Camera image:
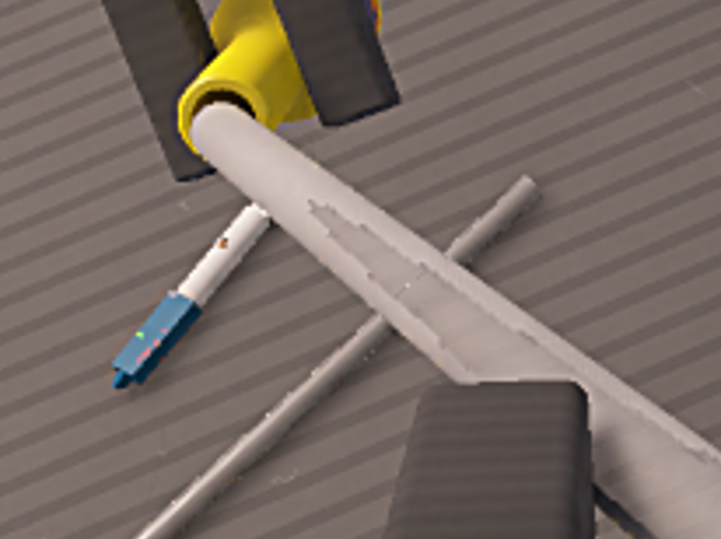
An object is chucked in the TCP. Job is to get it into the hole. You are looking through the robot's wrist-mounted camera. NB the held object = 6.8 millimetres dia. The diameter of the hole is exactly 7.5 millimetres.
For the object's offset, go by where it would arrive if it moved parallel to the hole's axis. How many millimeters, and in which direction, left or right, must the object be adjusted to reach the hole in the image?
1.2 mm, left
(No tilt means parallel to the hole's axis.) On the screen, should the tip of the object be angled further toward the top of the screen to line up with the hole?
Yes
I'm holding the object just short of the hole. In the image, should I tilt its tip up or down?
Up
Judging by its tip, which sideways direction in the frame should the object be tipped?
Right
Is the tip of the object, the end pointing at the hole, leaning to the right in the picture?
No
